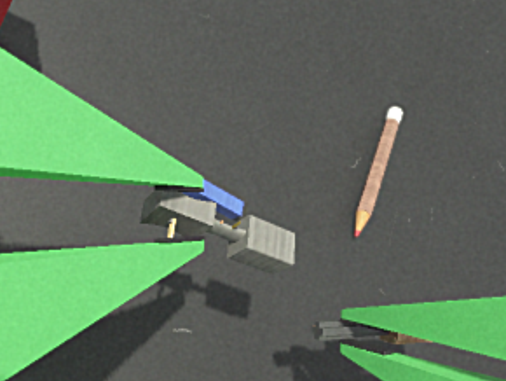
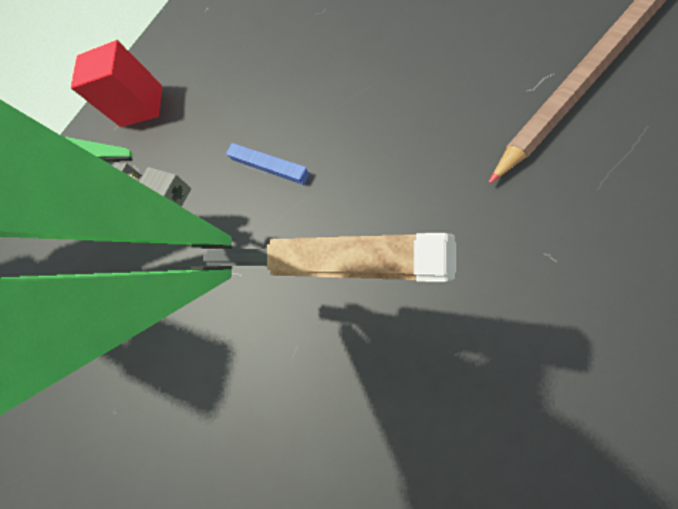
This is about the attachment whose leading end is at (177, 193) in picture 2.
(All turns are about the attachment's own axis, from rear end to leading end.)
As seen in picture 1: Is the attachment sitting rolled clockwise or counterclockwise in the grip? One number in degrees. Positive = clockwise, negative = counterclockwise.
-23
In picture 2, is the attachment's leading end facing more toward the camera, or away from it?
Toward
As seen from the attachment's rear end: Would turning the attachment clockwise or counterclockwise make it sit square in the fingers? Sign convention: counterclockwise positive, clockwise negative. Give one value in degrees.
-23
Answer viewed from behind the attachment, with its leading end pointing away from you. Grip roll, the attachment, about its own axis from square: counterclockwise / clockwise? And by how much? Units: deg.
Counterclockwise, 23 deg
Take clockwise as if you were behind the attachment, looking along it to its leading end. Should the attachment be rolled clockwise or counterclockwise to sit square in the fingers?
Clockwise
